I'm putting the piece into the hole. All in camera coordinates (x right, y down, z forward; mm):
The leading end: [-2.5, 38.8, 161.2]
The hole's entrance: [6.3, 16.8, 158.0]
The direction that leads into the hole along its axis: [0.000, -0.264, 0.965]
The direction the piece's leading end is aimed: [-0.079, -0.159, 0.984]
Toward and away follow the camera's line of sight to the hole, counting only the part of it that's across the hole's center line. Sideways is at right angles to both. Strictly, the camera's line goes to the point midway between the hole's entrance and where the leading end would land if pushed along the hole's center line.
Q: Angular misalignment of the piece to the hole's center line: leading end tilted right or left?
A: left

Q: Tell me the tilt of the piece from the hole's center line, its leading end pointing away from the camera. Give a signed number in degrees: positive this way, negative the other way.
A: 6.0

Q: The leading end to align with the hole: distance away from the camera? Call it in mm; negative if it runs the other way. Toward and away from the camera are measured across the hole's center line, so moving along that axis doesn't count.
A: -21.8

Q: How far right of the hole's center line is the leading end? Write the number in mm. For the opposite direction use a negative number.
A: -9.5
